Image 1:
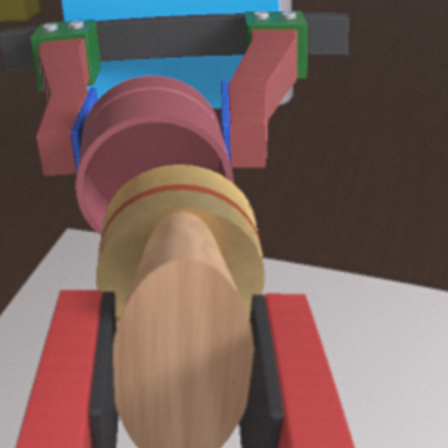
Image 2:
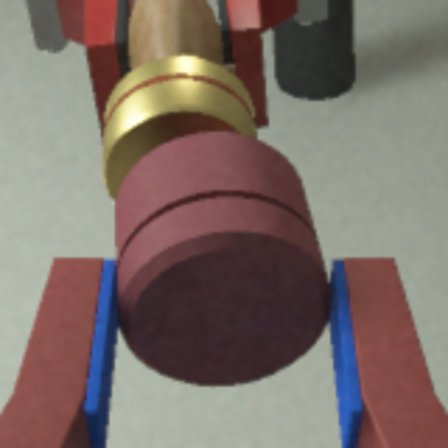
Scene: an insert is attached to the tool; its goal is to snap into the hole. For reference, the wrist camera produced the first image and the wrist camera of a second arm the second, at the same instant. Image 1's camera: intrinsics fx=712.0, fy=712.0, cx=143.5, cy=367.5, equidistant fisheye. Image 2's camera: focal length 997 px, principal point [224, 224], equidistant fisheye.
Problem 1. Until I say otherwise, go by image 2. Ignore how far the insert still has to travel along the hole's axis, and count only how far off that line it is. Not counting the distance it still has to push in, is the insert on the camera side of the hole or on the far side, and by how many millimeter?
On the far side, 1.6 mm.

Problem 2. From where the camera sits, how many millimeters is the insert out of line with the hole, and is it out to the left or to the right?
3.8 mm, to the left

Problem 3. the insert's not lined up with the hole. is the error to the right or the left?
to the left

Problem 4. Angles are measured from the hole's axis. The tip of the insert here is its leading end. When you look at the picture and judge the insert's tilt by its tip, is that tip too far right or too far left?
The tip is too far left.
